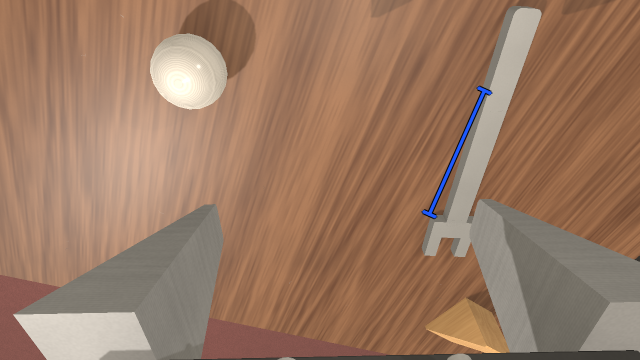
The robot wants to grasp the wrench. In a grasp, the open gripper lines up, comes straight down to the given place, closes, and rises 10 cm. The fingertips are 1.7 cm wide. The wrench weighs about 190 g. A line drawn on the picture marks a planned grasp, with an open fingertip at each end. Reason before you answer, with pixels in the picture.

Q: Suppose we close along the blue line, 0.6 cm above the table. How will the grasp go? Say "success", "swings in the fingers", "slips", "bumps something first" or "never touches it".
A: Open fingertips: (429, 214) and (484, 90)
Way in: a finger hits the wrench at (489, 89).
Answer: bumps something first
